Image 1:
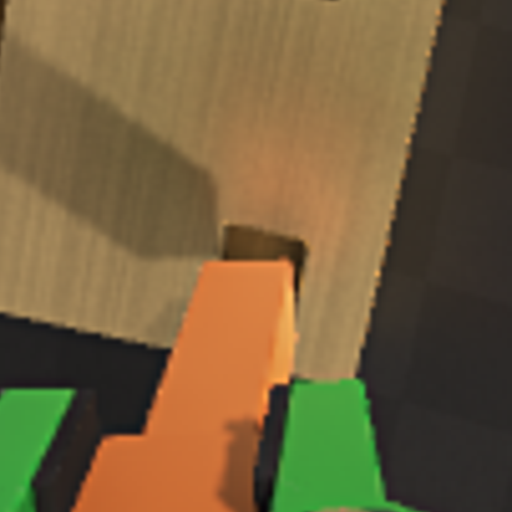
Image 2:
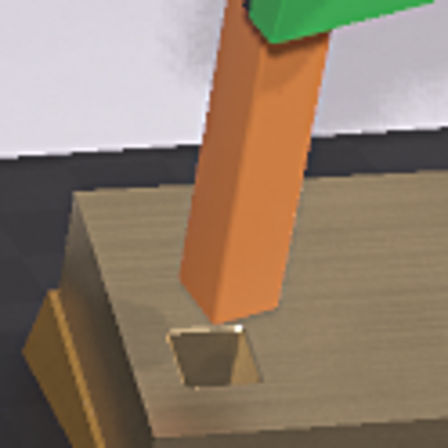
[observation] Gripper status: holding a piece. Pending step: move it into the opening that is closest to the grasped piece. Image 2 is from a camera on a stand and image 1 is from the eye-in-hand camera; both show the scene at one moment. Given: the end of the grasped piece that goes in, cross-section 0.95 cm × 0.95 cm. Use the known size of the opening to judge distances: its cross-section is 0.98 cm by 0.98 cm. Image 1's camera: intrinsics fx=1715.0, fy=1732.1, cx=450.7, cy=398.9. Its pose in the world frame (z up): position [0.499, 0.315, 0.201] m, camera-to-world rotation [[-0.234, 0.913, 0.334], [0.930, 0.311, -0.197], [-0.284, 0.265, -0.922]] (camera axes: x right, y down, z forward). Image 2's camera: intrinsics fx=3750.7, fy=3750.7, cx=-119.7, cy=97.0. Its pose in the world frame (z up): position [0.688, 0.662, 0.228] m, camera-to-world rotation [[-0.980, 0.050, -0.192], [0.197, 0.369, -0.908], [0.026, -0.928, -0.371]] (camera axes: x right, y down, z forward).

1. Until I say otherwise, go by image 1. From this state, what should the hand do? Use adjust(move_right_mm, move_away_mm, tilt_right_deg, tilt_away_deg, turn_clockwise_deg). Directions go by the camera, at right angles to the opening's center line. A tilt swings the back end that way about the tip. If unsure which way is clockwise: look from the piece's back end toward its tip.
adjust(0.0, 0.0, 0, -1, 15)

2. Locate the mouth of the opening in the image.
(257, 273)

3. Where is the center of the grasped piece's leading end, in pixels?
(249, 302)

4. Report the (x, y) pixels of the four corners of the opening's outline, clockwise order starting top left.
(223, 223), (308, 242), (290, 323), (207, 304)

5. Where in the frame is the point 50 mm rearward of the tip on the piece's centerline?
(199, 496)

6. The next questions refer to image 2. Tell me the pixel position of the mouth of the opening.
(214, 356)

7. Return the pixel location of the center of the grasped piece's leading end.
(227, 293)

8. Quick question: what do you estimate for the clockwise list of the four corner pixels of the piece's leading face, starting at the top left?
(175, 278), (242, 259), (279, 308), (212, 327)

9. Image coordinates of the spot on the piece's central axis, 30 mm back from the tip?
(261, 111)

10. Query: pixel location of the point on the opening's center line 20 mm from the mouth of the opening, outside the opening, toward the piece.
(238, 239)

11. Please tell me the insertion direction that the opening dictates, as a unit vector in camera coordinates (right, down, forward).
[-0.09, 0.76, 0.64]

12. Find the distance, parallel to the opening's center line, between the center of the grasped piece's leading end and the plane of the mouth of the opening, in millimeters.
11 mm

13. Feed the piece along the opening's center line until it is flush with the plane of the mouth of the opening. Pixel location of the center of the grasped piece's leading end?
(214, 355)

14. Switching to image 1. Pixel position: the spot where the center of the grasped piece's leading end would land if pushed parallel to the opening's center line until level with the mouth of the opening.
(257, 273)

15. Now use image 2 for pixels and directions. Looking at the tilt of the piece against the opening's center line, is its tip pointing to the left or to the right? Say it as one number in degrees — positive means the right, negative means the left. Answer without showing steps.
+0.7
